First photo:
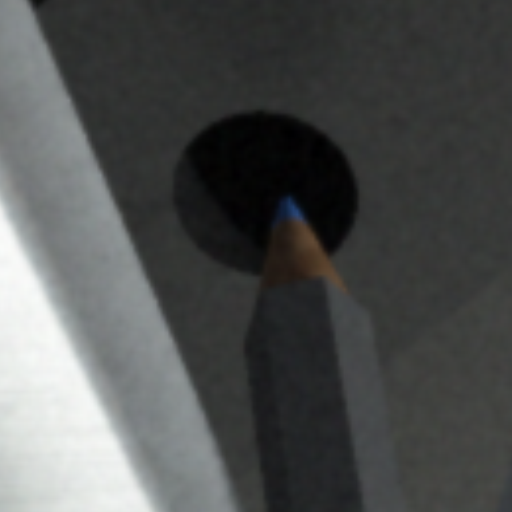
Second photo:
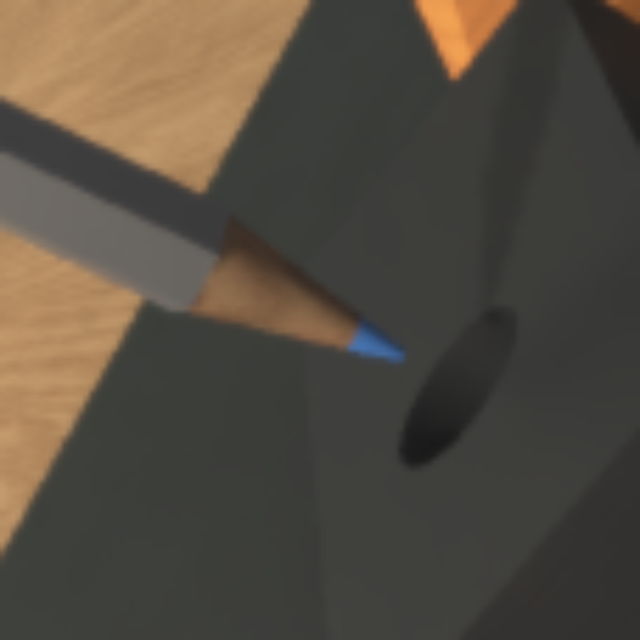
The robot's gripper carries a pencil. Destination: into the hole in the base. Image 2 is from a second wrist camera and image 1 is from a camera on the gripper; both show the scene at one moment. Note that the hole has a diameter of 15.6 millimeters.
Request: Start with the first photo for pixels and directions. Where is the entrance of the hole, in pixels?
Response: x=265, y=195
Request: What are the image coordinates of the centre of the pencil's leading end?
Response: x=286, y=203
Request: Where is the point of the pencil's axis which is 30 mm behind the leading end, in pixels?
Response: x=321, y=422
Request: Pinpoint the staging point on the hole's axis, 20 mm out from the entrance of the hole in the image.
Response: x=251, y=317
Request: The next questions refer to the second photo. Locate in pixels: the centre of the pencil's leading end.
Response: x=401, y=355
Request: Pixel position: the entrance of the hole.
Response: x=457, y=385
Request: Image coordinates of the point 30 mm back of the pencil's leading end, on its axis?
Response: x=63, y=193
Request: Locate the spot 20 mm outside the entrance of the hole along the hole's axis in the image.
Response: x=254, y=246
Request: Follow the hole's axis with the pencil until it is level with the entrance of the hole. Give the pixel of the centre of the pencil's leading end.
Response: x=465, y=398
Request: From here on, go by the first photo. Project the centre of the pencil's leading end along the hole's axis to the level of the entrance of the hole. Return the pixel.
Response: x=289, y=168
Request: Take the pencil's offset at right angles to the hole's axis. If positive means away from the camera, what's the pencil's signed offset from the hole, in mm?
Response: -2.9 mm
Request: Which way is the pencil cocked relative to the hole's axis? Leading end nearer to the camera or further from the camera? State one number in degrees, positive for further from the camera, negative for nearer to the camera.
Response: -3
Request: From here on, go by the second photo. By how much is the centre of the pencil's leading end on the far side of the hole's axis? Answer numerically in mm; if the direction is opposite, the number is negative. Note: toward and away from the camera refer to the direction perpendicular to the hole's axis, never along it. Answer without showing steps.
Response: -3.3
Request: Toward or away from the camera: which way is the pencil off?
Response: Toward the camera
